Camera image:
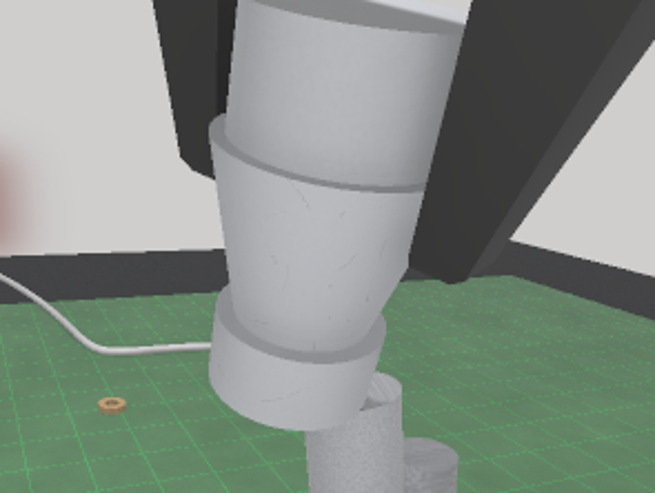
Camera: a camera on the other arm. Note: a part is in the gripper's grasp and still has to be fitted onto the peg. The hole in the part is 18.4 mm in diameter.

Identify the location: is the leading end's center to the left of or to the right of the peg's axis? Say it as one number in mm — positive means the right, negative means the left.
-10.4
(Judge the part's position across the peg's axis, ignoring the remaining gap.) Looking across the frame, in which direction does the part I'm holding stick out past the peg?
To the left.
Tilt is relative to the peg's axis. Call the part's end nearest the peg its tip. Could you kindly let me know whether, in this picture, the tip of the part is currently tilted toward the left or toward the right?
The tip is tilted toward the left.
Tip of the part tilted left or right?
Left
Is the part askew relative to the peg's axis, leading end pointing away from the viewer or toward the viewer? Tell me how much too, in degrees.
Away, 13°
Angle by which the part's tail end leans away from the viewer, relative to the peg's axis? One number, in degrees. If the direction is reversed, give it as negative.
-13
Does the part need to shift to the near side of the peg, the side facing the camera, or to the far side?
far
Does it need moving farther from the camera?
Yes.
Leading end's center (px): [287, 378]
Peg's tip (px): [350, 389]
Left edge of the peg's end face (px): [301, 392]
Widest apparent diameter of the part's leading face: 160 px
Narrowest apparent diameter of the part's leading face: 94 px
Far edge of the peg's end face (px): [347, 370]
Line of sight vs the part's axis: 54°
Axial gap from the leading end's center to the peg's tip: 5.7 mm
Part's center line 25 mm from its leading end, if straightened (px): [273, 222]
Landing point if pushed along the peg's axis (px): [290, 409]
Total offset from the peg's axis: 12.2 mm
